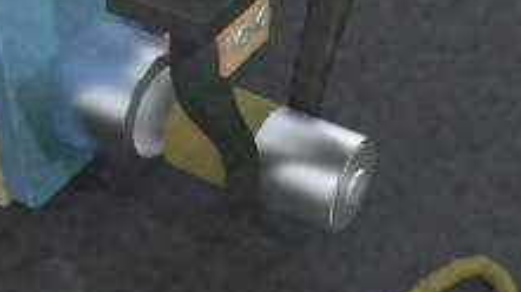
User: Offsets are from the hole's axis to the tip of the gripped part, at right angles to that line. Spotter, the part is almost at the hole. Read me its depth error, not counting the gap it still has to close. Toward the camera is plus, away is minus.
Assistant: -4 mm
